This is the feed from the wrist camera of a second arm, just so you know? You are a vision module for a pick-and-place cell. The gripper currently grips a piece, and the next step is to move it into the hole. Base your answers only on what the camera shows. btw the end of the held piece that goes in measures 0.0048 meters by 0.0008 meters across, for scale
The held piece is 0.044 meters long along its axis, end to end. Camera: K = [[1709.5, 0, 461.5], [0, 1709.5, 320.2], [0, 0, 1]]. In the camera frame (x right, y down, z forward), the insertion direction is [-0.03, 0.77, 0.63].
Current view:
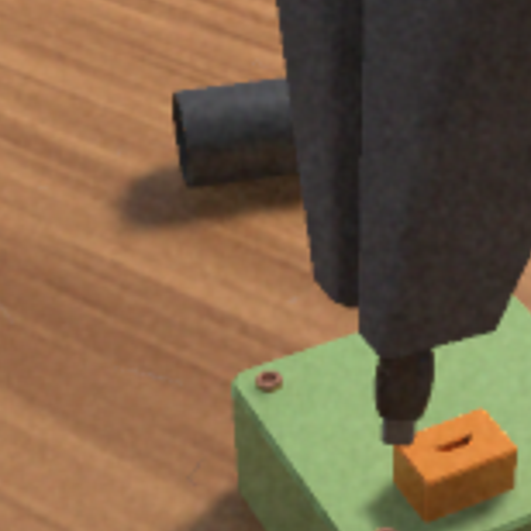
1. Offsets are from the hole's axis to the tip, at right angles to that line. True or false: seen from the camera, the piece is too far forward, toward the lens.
True
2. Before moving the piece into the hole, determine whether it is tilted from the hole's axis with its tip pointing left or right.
left
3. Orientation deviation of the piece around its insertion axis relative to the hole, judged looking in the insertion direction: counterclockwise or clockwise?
clockwise
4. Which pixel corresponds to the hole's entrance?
(455, 444)
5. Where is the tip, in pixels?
(397, 443)
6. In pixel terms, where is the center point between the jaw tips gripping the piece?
(403, 308)
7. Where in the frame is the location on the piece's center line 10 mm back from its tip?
(403, 388)
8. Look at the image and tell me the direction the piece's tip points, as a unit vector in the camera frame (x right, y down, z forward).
[-0.11, 0.80, 0.58]
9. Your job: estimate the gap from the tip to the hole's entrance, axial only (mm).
3.0
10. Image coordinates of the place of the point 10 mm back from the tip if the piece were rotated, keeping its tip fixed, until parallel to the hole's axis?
(397, 390)
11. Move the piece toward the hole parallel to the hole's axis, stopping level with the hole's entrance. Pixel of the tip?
(396, 459)
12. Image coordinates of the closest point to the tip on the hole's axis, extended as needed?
(456, 428)
